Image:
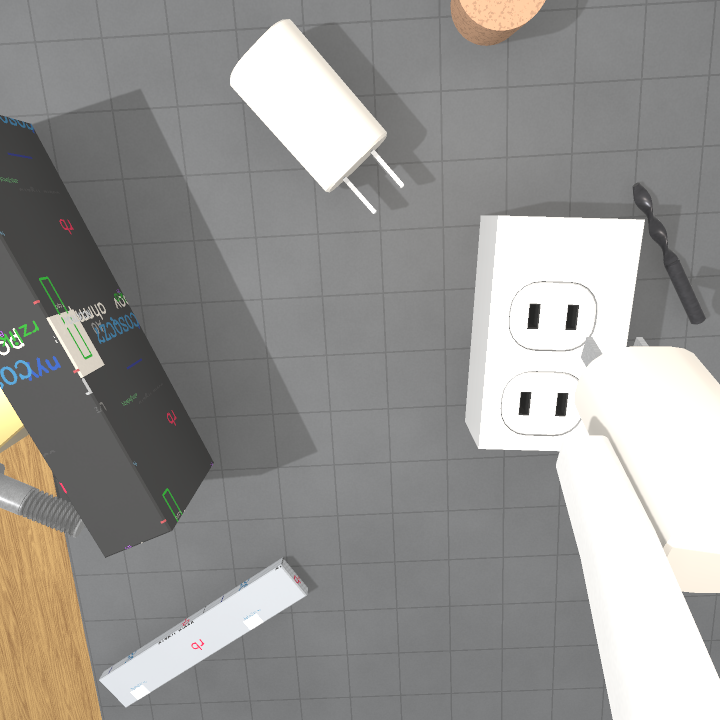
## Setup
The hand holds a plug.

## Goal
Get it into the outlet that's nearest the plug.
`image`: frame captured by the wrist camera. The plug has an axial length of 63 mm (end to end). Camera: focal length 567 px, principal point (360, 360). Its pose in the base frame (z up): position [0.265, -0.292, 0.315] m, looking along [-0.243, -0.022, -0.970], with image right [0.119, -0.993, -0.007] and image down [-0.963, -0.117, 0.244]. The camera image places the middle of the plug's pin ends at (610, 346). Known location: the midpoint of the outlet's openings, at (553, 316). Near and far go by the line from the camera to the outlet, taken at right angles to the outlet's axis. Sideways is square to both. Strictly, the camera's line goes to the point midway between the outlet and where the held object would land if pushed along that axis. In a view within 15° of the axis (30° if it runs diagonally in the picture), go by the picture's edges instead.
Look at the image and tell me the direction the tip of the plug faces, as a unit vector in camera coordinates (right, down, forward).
[0.00, -0.58, 0.81]

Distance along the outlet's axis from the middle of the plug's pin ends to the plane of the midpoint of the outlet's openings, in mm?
44 mm

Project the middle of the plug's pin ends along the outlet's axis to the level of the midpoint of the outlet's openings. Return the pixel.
(555, 317)

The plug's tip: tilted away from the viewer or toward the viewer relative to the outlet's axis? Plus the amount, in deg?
11° toward

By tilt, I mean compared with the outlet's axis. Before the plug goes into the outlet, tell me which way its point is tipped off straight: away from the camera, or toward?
Toward

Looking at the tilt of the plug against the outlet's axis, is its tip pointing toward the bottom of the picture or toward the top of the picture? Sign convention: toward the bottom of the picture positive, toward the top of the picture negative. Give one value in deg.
-19

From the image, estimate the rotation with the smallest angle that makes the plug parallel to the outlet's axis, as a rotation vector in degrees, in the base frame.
[-3, 21, 0]

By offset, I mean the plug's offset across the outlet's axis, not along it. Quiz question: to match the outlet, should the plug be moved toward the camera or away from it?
Toward it

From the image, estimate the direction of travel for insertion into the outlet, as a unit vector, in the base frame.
[0.00, 0.00, -1.00]

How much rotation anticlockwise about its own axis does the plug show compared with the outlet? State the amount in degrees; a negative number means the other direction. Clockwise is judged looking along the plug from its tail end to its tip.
1

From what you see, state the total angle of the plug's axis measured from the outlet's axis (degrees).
21
